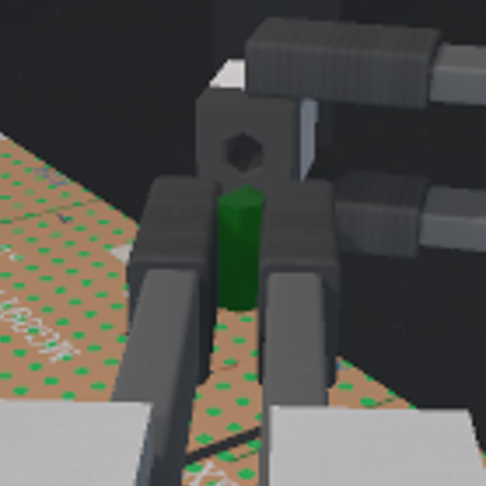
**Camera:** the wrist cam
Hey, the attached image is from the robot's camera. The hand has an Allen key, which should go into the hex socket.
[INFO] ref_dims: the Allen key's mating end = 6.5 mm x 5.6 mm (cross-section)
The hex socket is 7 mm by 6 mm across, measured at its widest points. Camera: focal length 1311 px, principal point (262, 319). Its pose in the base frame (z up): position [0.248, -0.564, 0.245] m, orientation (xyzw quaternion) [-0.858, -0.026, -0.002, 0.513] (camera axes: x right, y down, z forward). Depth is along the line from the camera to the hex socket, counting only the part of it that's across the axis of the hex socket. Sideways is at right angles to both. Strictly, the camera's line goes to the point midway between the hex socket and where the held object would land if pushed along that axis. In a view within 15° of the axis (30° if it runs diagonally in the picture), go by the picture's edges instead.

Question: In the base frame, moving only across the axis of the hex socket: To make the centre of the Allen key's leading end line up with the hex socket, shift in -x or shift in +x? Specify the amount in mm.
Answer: -x, 4.9 mm

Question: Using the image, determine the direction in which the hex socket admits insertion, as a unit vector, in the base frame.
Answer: [0.16, 0.99, 0.00]

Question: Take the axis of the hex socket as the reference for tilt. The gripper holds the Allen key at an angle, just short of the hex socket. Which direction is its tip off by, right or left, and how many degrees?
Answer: Left, 7 degrees

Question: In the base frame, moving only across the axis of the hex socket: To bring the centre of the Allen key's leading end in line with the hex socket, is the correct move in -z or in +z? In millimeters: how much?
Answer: +z, 0.1 mm

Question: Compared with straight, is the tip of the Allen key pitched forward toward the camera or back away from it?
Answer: The tip is pitched back away from the camera.

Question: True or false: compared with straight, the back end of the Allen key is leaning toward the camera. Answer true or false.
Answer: true

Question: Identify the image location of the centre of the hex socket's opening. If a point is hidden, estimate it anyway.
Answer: (243, 155)

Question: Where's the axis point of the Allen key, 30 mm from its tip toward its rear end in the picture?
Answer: (240, 275)

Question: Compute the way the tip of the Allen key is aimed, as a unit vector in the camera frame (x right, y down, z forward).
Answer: [0.02, -0.40, 0.92]

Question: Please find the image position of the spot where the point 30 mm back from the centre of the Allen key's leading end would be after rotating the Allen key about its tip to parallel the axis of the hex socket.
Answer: (199, 288)

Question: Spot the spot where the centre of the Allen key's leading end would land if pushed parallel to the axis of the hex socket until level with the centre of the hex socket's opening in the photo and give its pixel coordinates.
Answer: (272, 158)
